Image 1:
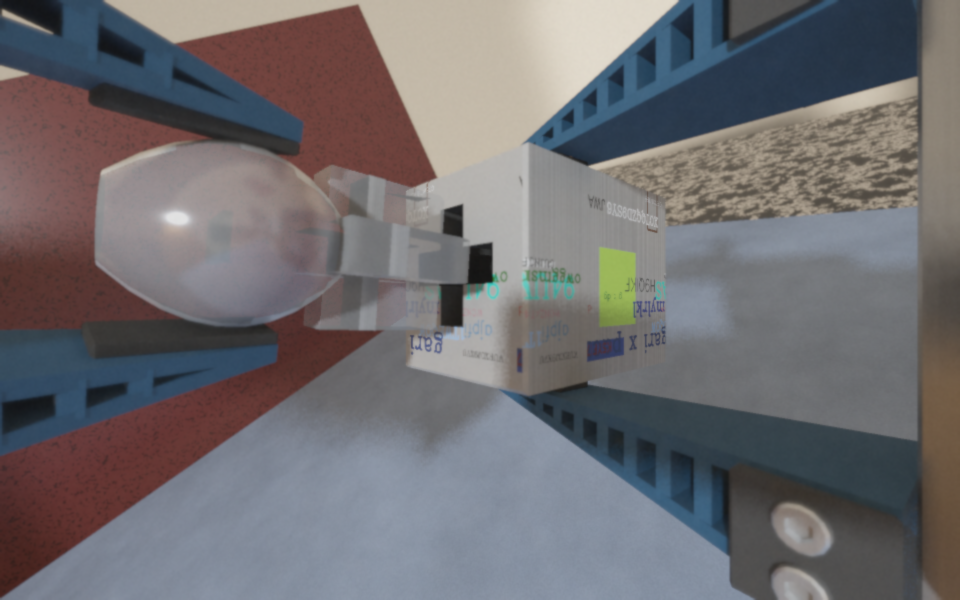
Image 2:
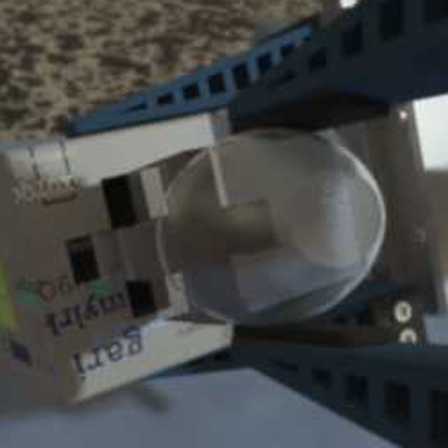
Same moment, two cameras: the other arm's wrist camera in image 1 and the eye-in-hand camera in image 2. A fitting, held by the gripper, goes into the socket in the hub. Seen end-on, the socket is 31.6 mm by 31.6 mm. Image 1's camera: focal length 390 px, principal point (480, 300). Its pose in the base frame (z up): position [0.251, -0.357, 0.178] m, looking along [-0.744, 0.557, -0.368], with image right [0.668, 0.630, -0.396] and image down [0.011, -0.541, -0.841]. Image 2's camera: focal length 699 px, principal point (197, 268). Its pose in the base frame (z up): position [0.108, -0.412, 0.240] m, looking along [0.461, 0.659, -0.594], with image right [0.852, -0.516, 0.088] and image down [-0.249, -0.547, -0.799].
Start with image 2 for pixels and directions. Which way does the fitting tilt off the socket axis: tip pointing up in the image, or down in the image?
Down

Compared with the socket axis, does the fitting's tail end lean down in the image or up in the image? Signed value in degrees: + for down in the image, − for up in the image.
-3

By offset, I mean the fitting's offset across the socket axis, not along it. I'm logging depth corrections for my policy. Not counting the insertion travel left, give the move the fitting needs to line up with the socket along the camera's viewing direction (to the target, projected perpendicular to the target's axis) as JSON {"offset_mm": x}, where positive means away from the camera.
{"offset_mm": -2}

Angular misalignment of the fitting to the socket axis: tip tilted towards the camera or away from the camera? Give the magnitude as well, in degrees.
1° away

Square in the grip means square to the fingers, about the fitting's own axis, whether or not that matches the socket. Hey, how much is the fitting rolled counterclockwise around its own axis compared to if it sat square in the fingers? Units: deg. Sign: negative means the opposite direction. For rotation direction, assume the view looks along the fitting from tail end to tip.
12

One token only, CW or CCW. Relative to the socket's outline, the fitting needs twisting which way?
CCW

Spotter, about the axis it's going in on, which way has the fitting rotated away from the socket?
Clockwise
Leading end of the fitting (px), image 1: (429, 264)
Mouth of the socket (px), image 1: (451, 266)
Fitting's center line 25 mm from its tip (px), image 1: (326, 249)
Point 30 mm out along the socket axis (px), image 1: (339, 258)
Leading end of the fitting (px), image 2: (161, 242)
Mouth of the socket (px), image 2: (136, 245)
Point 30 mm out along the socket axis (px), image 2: (202, 244)
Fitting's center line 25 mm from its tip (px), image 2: (220, 234)
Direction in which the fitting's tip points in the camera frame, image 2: [-0.47, 0.02, 0.88]
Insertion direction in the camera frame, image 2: [-0.48, -0.03, 0.88]
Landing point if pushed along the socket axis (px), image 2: (145, 242)
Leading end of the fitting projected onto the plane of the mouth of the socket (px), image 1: (456, 266)
